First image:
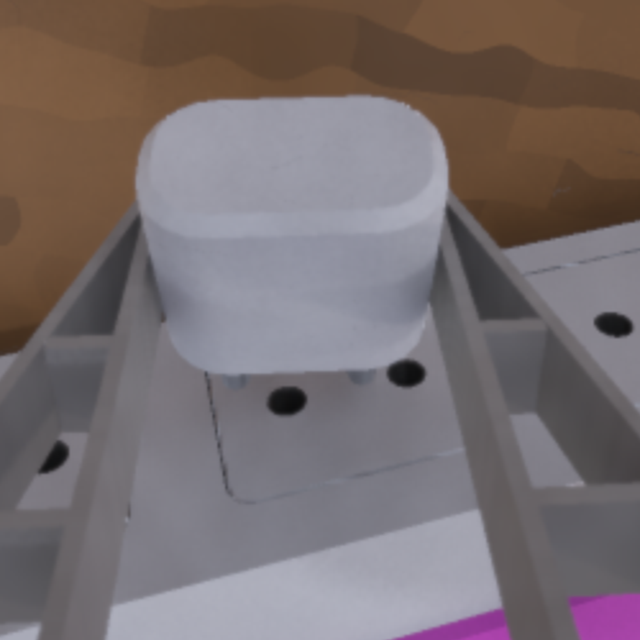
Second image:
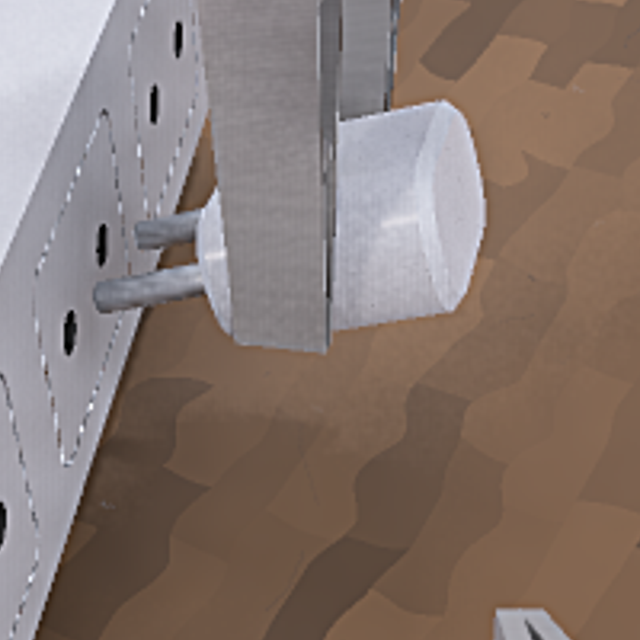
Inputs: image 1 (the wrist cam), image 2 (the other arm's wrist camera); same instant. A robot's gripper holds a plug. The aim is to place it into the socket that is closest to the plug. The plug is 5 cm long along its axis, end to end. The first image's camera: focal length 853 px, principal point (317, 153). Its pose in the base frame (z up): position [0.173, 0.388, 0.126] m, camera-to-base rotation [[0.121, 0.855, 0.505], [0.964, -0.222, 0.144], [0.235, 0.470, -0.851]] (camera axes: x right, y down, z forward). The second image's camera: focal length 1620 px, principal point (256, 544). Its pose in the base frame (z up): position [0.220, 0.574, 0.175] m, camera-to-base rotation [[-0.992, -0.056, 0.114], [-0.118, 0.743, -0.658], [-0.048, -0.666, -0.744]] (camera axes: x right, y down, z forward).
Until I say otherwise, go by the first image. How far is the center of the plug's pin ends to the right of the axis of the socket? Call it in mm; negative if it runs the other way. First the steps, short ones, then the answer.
Tip at (299, 376), socket at (347, 386)
Gap along the axis ≈ 2.8 mm
Pushed straight in, it lands at (300, 389)
Its miss has a component of 46.7 px left
Scale that way ≈ 6.51 px/mm
Offset = 46.7 / 6.51 = 7.2 mm
So: -7.2

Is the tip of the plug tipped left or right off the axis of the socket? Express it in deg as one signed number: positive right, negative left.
-3

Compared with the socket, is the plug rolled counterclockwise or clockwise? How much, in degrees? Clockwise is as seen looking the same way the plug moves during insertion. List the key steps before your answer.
Across its tip, its midline runs from (222, 379) to (375, 373)
Matched to the socket, that would run from (223, 393) to (372, 359)
So it's rolled about 12° clockwise
So: clockwise, 12°

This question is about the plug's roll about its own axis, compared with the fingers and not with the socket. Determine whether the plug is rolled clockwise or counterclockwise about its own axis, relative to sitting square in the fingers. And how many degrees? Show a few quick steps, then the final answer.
Across its tip, its midline runs from (222, 379) to (375, 373)
Square in the fingers, that would run from (222, 379) to (375, 373)
So it's rolled about 0°
So: 0°

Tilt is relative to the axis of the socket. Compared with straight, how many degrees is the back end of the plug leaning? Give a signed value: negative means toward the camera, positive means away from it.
-17°

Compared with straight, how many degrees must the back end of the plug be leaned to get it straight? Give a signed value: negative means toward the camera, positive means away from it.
+17°

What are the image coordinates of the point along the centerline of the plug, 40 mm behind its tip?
(293, 207)

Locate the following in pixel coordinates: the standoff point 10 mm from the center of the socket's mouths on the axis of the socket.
(343, 337)

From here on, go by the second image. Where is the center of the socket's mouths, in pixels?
(86, 287)

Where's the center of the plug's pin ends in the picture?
(119, 266)

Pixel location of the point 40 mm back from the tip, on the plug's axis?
(389, 215)

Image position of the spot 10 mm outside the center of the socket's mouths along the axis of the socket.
(157, 293)

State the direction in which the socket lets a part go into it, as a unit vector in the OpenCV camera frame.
[-0.98, -0.09, 0.15]

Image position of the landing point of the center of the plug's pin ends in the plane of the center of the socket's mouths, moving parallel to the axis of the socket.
(99, 265)
